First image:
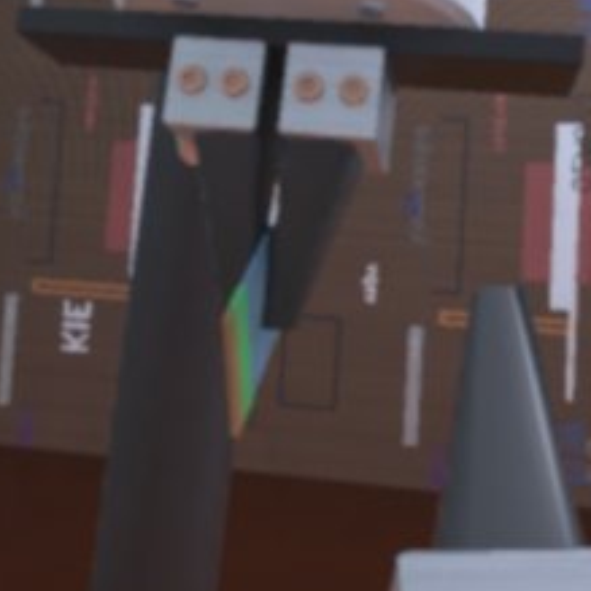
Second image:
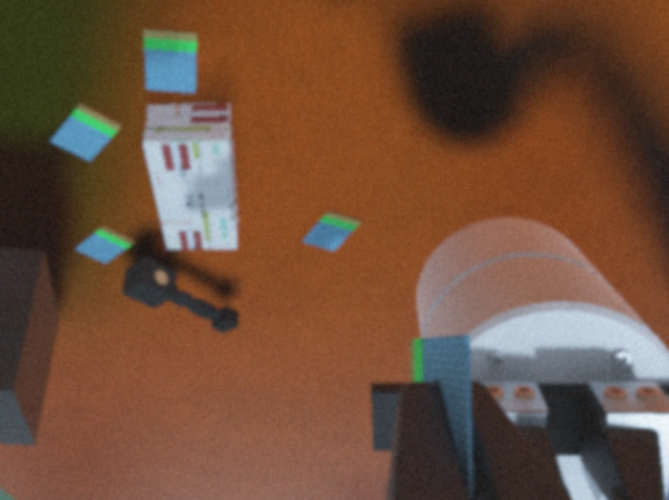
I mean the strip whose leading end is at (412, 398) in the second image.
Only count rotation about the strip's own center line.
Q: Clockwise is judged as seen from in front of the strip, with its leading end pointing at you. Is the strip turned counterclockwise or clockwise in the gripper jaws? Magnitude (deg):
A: Counterclockwise, 1.9°
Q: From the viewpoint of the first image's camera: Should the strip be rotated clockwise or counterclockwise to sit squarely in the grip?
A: Clockwise
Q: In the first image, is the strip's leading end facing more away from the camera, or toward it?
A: Toward
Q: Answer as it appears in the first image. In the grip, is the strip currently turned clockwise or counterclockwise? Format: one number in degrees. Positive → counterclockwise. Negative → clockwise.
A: 1.9
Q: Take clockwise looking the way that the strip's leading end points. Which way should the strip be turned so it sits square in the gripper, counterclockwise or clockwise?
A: Counterclockwise
